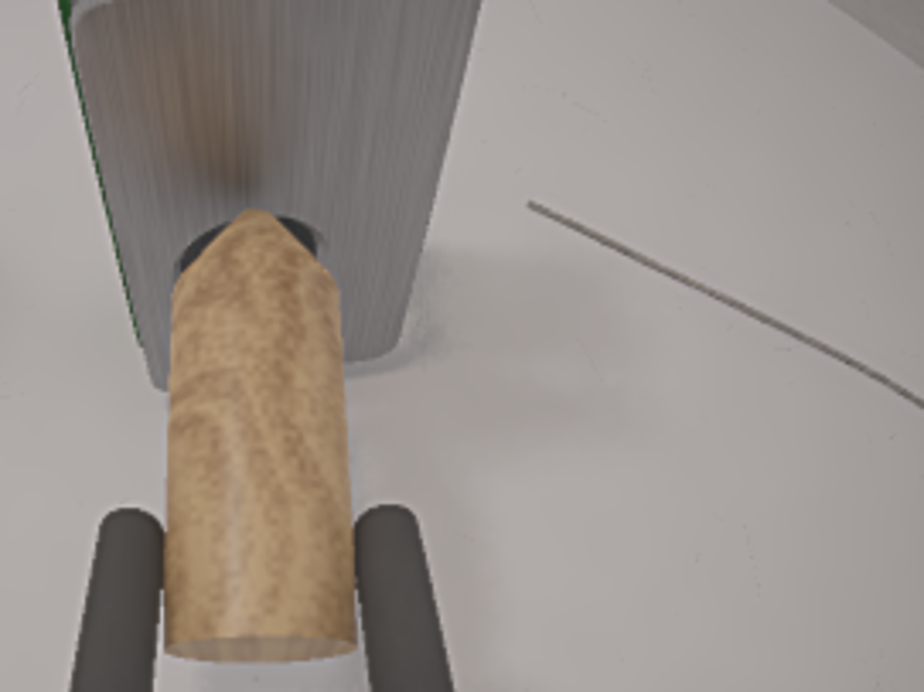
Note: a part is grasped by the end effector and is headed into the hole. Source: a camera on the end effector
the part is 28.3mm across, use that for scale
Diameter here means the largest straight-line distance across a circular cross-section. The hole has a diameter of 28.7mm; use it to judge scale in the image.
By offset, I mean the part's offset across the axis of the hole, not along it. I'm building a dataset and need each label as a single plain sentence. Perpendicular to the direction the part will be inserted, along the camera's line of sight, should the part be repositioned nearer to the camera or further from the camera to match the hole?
It should be repositioned further from the camera.

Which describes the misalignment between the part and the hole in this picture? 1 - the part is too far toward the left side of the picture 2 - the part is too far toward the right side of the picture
2

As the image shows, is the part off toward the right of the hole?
Yes

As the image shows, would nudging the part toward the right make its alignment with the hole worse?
Yes

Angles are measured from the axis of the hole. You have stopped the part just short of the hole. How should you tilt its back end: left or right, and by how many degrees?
Right, 11°

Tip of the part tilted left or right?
Right

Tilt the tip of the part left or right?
Left
